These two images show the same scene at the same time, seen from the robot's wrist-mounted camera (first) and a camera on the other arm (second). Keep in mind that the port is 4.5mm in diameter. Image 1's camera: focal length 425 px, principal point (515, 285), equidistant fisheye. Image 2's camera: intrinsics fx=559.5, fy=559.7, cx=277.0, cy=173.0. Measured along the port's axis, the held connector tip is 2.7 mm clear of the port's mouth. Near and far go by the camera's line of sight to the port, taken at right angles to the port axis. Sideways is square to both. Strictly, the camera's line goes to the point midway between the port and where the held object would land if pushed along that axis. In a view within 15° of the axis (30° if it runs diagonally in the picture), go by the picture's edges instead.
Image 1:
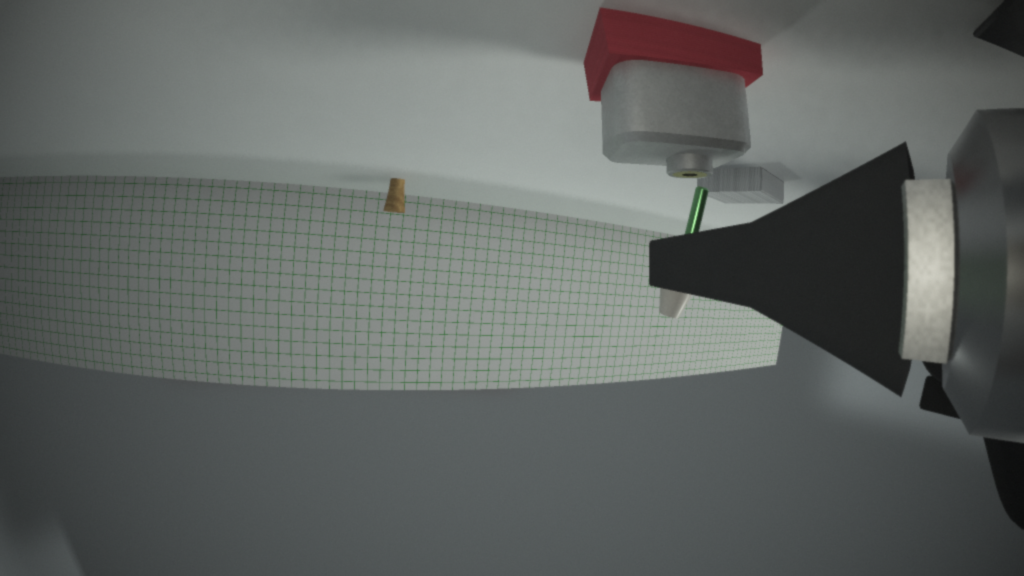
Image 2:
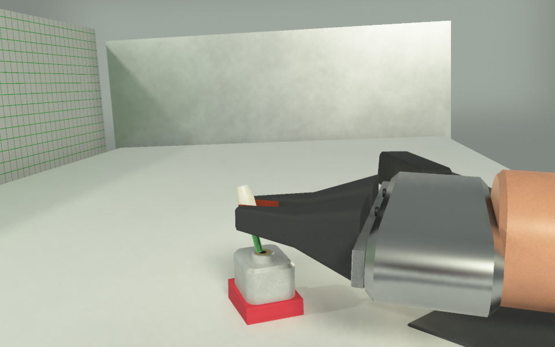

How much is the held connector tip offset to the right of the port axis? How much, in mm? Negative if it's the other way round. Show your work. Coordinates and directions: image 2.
Tip at (259, 251), port at (262, 252)
Gap along the axis ≈ 2.7 mm
Pushed straight in, it lands at (259, 256)
Its miss has a component of 3.0 px to the left
Scale that way ≈ 1.76 px/mm
Offset = 3.0 / 1.76 = 1.7 mm
Final answer: -1.7
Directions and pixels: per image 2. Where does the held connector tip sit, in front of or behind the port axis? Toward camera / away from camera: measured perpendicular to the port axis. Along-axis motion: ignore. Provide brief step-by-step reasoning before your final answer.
Image 2: tip at (259, 251), port at (262, 252)
Image 1: tip at (702, 187), port at (689, 174)
Let g be the gap along the axis, d the offset away from image 2's camera, and s the offset to the right in image 2
s ≈ -1.7 mm
In image 2 it looks 0.2 mm out along the axis: 0.93 g + 0.37 d = 0.2
In image 1 it looks 3.7 mm across the axis (right is positive): -0.78 d + 0.62 s = 3.7
Solving: g = 2.6 mm, d = -6.1 mm
Final answer: In front
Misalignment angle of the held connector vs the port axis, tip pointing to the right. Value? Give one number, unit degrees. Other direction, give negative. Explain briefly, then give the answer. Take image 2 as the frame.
Tip at (259, 251)
30 mm back along its center line: (246, 200)
If it were straight, that would be at (258, 200)
The difference has a component of 12.2 px to the left
At about 1.81 px/mm, that's 12.2 / 1.81 = 6.7 mm
Its rear end leans asin(6.7 / 30) = 13° that way, so its tip points to the right
Final answer: +13
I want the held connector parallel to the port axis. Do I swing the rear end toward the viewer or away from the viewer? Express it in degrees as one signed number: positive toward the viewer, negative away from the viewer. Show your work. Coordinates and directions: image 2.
If it were straight, the held connector would be seen about 68° from end-on
It's seen about 77° from end-on
Its rear end leans 77 - 68 = 9° away from the viewer, so its tip points toward the viewer
Final answer: +9
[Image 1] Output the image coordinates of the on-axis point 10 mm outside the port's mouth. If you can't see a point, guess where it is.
(690, 210)
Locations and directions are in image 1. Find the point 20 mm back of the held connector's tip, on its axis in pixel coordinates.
(686, 254)
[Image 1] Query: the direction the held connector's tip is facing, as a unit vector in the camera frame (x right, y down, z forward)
[0.20, -0.95, -0.25]
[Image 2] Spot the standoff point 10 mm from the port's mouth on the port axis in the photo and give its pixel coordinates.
(262, 235)
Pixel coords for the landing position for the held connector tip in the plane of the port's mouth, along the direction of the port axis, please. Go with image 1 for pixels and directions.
(702, 178)
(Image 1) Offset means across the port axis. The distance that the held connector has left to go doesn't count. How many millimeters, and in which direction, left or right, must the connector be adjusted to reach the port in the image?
3.6 mm, left
